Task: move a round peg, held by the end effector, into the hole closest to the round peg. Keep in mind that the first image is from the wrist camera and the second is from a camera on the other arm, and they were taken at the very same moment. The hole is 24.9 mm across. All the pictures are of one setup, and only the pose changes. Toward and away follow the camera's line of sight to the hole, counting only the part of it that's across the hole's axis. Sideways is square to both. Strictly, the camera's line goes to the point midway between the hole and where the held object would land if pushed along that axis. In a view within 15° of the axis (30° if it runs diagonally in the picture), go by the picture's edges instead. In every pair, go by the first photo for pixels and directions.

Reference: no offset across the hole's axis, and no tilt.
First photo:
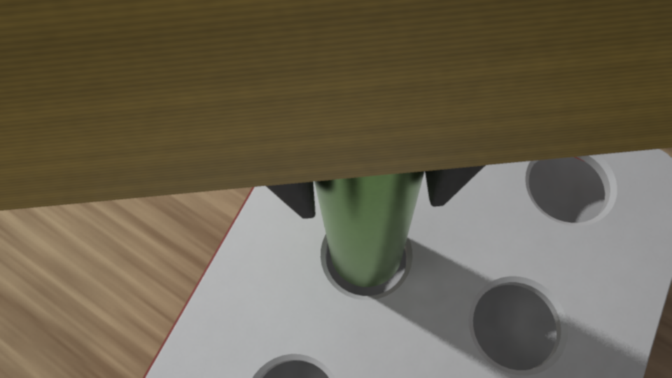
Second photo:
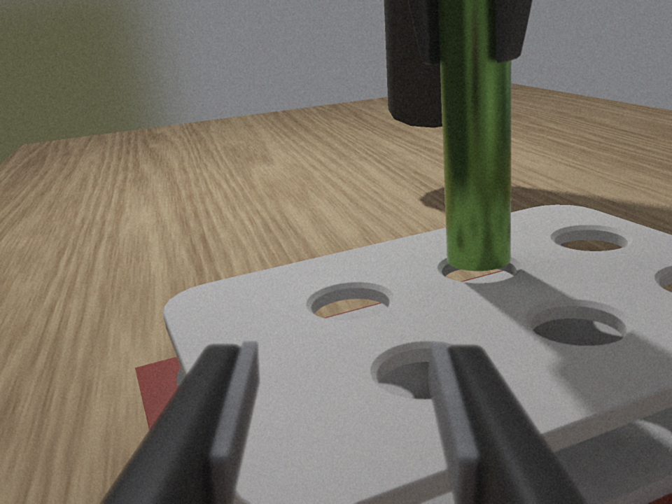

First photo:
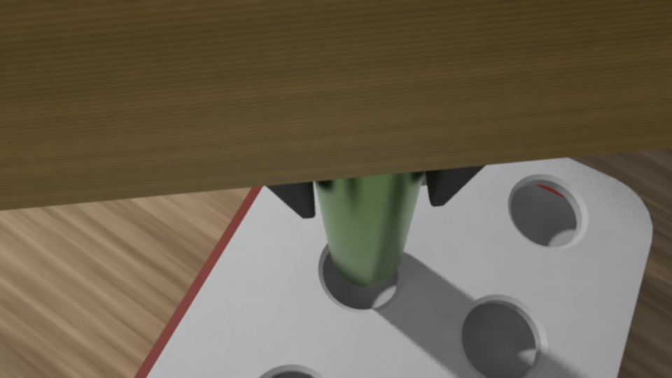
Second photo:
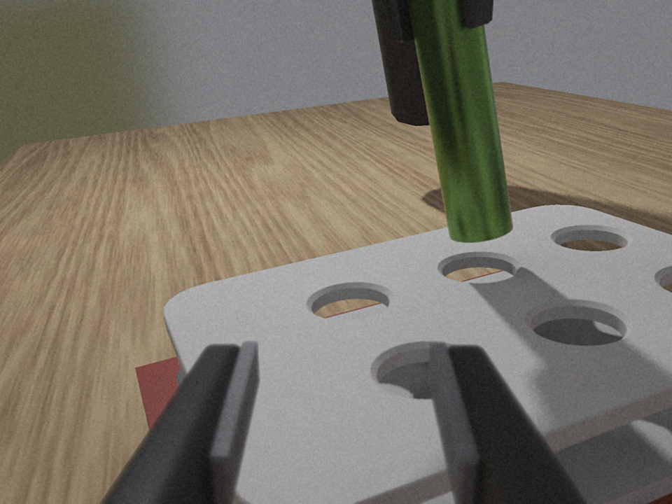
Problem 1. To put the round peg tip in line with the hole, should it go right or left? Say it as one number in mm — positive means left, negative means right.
-0.9

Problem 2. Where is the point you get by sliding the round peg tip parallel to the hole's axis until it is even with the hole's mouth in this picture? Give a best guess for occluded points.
(361, 263)

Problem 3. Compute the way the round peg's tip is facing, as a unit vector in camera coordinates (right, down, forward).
[0.05, 0.35, 0.93]

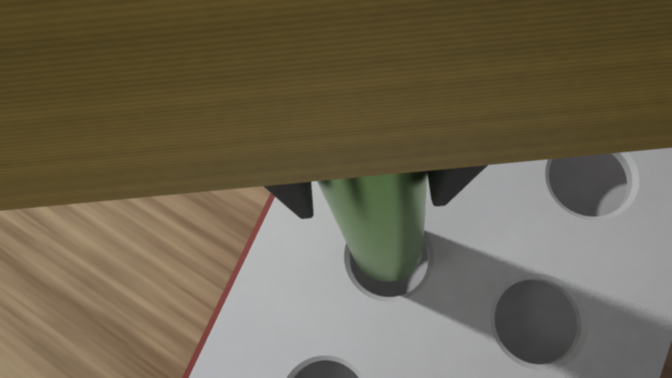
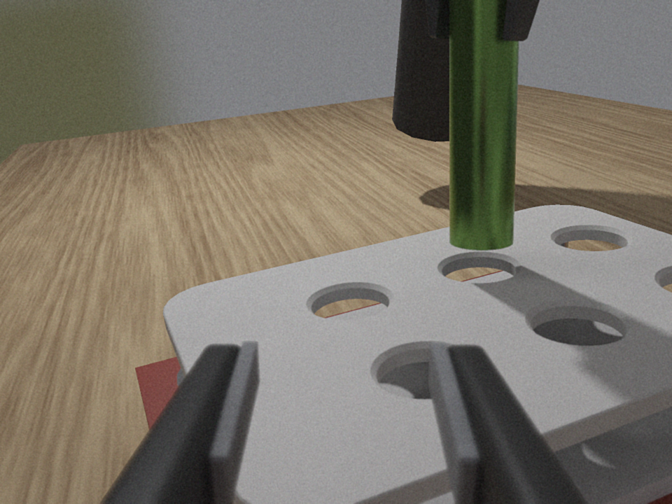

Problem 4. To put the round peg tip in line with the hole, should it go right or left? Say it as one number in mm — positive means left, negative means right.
-0.2

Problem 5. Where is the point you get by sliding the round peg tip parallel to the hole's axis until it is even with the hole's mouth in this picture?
(387, 249)

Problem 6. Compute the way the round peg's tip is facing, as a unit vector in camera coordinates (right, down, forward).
[0.13, 0.33, 0.93]

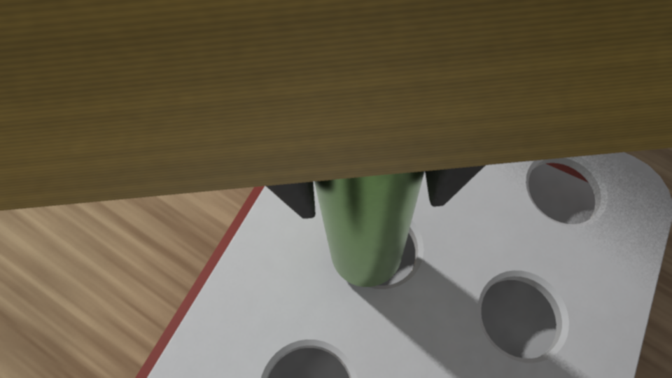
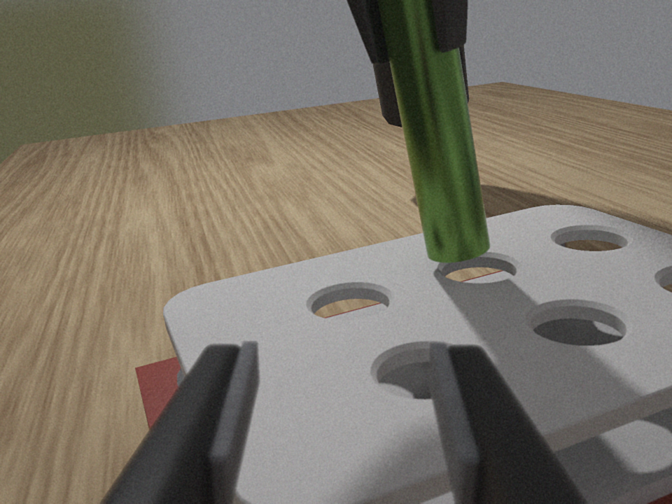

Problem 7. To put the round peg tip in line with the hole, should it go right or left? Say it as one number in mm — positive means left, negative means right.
-3.0

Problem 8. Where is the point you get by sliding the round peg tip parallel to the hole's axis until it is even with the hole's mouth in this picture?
(363, 258)

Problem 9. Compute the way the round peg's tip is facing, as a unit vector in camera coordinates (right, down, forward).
[0.05, 0.35, 0.93]

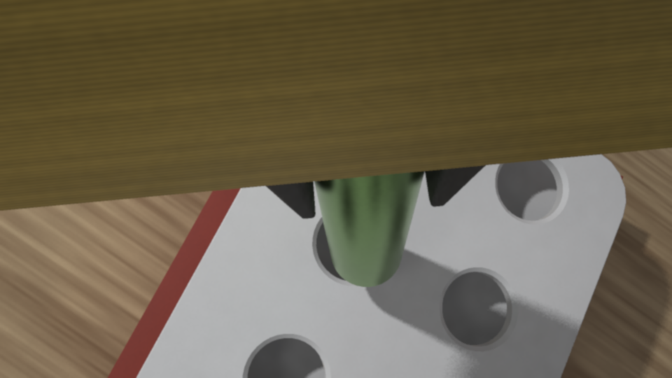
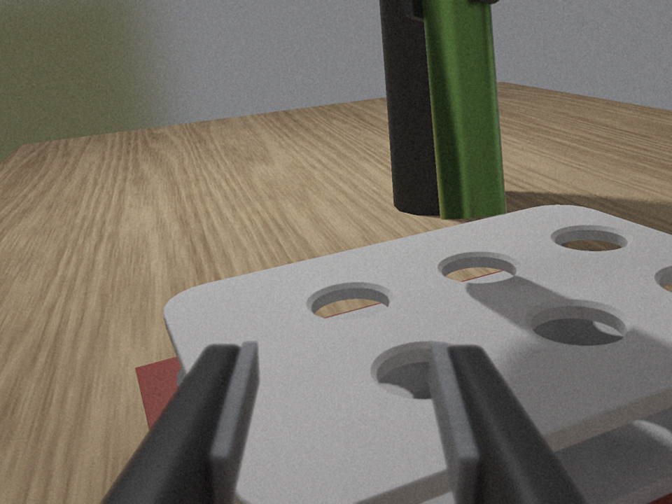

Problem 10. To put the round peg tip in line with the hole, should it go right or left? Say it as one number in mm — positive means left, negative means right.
0.3

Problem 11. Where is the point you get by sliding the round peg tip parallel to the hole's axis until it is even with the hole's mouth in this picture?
(355, 254)

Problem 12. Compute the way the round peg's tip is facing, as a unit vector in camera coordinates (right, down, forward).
[0.05, 0.35, 0.93]
